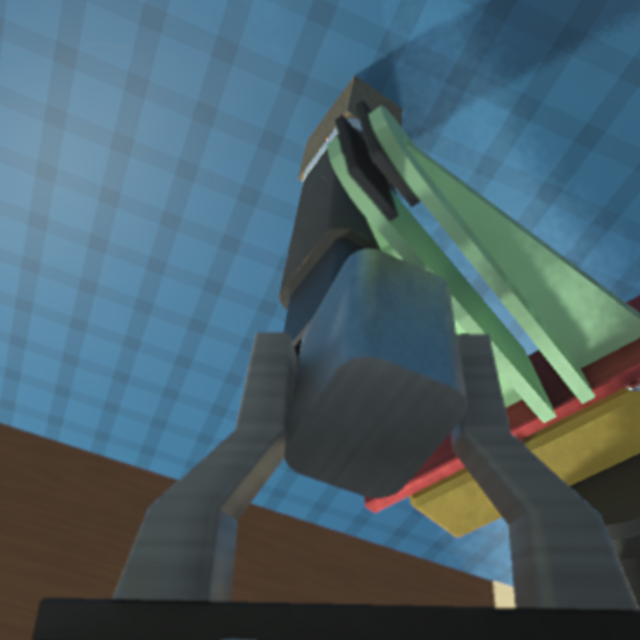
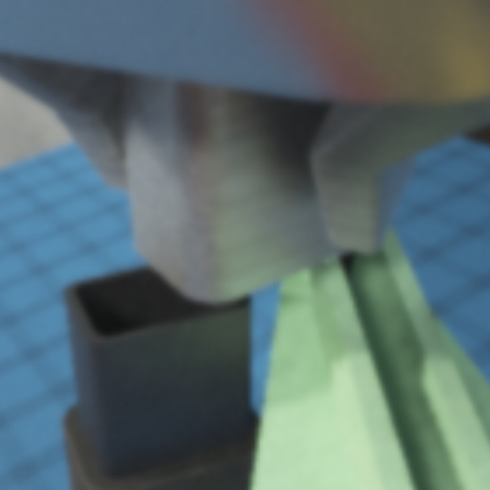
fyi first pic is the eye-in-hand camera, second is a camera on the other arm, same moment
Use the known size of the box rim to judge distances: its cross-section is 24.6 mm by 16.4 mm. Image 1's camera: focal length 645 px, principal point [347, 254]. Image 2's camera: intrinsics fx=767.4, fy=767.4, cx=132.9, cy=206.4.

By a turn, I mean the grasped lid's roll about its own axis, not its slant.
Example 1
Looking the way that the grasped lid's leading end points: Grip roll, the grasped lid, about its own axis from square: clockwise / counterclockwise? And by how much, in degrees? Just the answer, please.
27° clockwise
